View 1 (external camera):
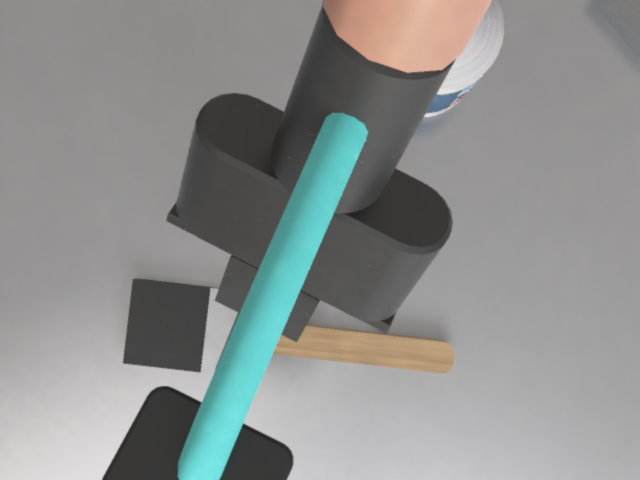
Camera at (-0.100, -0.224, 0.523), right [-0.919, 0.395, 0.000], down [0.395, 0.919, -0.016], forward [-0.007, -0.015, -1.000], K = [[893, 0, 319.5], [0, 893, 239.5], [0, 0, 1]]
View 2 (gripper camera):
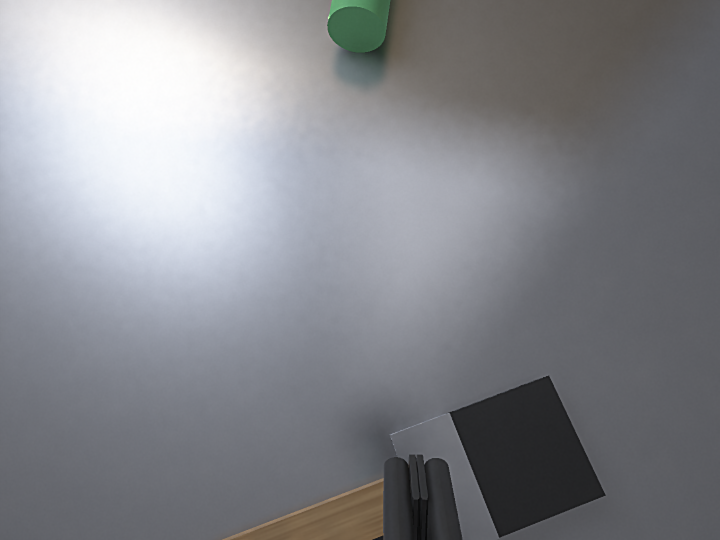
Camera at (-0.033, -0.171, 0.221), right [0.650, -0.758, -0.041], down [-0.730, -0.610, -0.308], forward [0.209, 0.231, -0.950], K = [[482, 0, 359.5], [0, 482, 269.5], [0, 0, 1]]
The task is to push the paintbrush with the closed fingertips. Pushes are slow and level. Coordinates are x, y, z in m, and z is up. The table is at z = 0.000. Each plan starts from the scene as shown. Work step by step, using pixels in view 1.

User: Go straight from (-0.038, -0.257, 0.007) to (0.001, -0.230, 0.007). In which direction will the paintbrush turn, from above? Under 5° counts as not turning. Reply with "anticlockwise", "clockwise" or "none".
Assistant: Center of mass: (255, 335)
Path: (199, 245) to (154, 315)
Looking along the push, its line passes 0.055 m right of the center of mass.
Pushing on the right turns it counterclockwise.
Answer: anticlockwise

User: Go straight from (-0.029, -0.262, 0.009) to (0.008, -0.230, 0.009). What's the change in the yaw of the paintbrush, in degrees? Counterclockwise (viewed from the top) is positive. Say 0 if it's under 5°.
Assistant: Center of mass: (255, 335)
Path: (180, 242) to (142, 320)
Looking along the push, its line passes 0.062 m right of the center of mass.
Pushing on the right turns it counterclockwise.
Answer: 15
